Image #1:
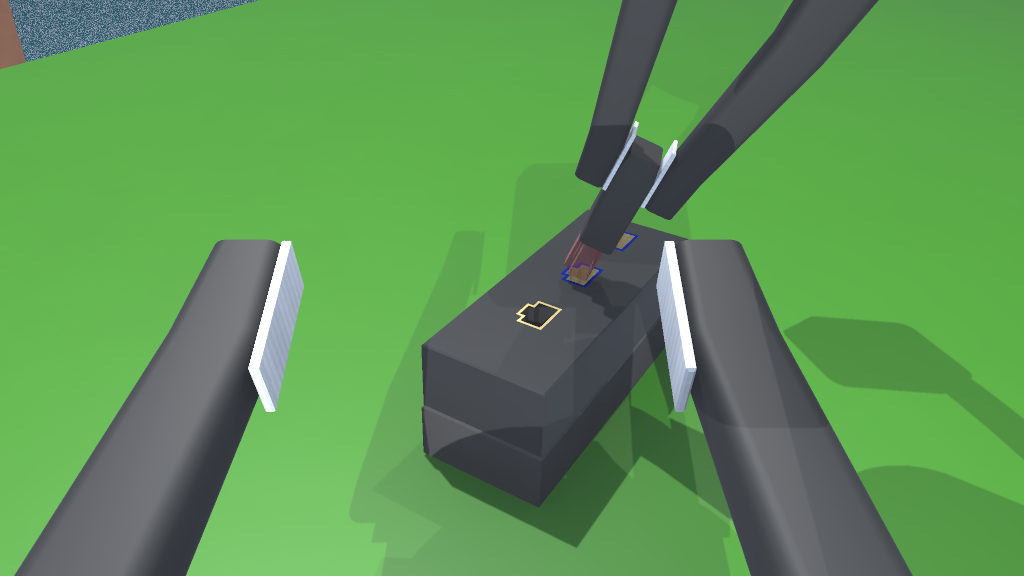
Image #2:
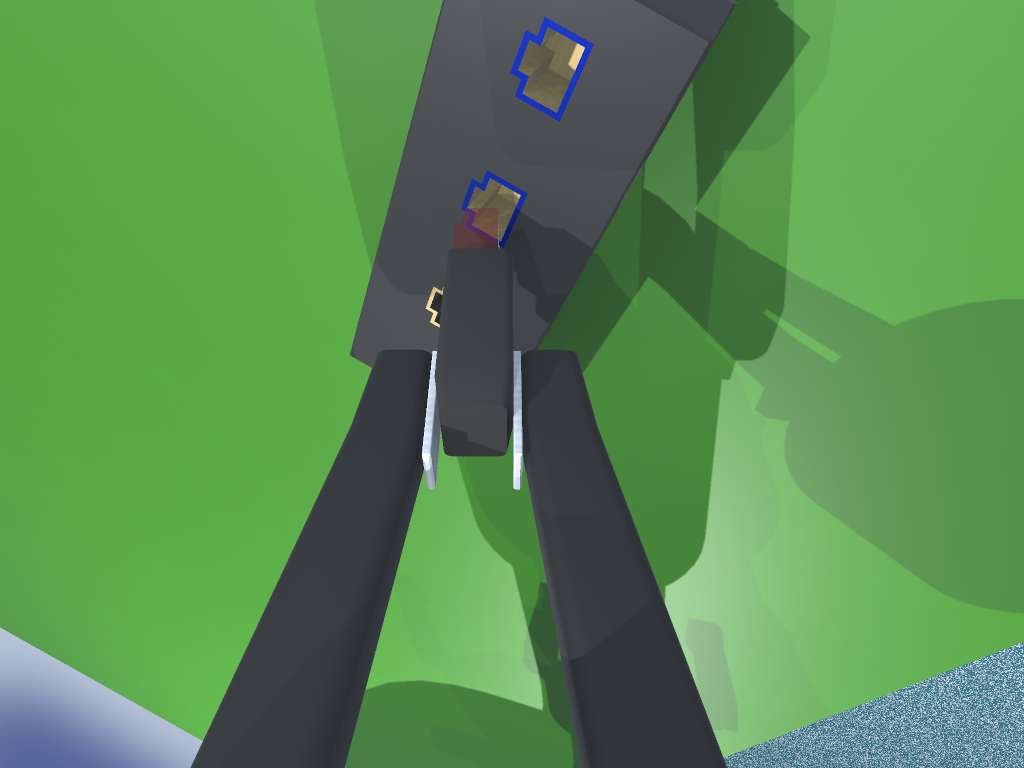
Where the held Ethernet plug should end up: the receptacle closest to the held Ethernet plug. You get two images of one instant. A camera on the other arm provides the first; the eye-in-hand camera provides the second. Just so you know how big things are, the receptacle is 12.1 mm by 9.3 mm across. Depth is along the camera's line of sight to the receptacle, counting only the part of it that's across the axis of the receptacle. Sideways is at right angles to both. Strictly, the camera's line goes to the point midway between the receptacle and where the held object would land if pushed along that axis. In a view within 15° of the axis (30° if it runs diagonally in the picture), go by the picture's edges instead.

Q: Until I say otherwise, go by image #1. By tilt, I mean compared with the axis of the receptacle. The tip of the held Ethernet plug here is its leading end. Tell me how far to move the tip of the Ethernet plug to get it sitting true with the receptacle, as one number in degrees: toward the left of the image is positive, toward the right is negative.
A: -20.2°

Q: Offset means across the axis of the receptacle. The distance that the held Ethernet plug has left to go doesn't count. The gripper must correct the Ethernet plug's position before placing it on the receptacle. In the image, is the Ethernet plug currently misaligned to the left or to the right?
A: To the left

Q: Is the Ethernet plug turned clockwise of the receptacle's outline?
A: No.

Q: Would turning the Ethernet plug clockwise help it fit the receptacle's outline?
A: Yes.

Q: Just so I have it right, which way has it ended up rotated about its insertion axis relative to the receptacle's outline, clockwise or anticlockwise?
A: Anticlockwise

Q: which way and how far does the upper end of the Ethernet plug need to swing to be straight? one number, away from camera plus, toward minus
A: +8.0°

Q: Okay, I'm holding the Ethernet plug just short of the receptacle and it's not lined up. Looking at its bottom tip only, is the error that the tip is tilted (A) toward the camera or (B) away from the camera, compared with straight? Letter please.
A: B

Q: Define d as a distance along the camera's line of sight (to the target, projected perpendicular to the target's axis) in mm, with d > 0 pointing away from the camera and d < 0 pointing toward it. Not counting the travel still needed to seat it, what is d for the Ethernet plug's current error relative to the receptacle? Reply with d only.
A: -2.9

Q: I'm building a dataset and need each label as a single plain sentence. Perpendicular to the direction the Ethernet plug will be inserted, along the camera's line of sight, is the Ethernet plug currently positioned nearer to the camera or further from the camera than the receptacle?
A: It is positioned nearer to the camera.

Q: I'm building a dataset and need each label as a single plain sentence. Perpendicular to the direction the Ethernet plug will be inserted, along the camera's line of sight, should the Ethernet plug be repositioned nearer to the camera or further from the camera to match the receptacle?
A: It should be repositioned further from the camera.
